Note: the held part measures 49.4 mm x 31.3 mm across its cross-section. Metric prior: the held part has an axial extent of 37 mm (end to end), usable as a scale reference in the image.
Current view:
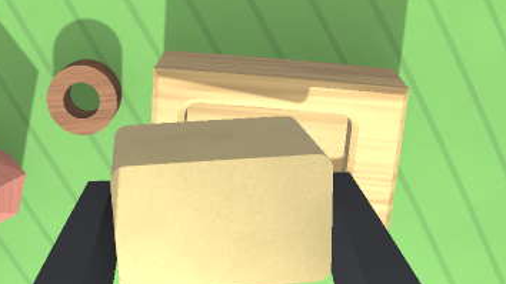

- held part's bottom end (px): (209, 176)
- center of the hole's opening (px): (265, 160)
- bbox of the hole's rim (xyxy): [179, 103, 354, 215]
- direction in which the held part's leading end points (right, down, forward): [-0.12, -0.31, 0.94]
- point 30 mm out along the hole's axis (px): (266, 197)
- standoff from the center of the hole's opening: 24.1 mm
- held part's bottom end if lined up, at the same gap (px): (266, 189)
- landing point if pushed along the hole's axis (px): (214, 149)
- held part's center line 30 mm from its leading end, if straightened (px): (201, 220)
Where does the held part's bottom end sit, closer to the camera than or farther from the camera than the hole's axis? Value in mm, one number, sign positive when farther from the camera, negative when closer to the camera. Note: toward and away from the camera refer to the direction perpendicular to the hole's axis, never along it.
-2.6
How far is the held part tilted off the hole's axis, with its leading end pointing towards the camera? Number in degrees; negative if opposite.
-3
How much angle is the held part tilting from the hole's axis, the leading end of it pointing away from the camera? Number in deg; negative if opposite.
3
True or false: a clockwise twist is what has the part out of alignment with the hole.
False
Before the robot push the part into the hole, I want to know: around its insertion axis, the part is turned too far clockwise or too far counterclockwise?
Too far counterclockwise
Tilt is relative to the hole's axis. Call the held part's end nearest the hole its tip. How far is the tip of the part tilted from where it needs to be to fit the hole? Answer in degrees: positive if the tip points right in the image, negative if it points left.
-9°
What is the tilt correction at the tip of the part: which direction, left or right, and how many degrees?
Right, 9°
